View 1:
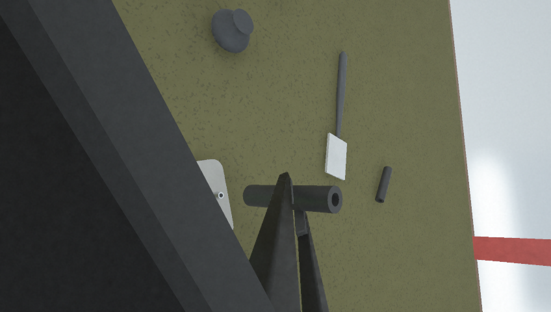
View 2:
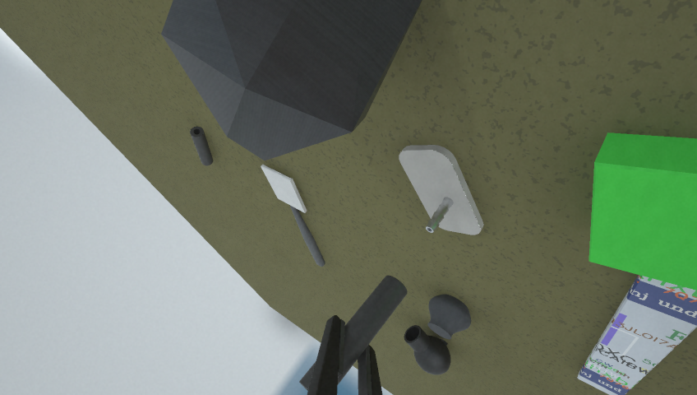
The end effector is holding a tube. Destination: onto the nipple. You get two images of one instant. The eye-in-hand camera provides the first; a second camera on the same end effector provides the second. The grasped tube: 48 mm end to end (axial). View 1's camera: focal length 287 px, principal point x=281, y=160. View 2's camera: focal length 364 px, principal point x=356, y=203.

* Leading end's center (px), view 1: x=250, y=195
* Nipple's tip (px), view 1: x=221, y=195
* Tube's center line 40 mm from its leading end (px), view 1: x=317, y=198
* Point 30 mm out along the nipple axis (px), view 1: x=254, y=192
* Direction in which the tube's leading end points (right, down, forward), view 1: [-0.74, 0.05, 0.67]
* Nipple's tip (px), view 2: x=429, y=229
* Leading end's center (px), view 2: x=396, y=284
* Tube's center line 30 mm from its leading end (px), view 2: x=346, y=347
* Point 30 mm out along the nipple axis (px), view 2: x=392, y=286
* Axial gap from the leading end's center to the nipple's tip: 29 mm
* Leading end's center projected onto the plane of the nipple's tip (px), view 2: x=433, y=228
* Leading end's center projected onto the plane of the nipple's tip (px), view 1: x=217, y=197
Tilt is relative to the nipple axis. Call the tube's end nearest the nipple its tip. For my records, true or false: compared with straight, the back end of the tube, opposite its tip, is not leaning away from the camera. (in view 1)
False
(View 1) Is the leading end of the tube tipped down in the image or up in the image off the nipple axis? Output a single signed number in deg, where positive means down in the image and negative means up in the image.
-5
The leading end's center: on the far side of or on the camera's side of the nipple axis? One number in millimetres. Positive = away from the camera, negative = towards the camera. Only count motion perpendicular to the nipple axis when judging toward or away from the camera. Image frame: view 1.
-2
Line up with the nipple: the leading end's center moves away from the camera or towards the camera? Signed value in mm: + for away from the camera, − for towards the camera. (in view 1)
2
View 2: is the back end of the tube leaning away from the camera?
no
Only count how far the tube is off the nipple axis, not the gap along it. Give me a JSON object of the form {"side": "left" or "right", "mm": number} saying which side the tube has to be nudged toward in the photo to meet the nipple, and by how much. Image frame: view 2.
{"side": "left", "mm": 1}
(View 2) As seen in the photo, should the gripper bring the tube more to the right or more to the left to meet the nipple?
It should bring it more to the left.
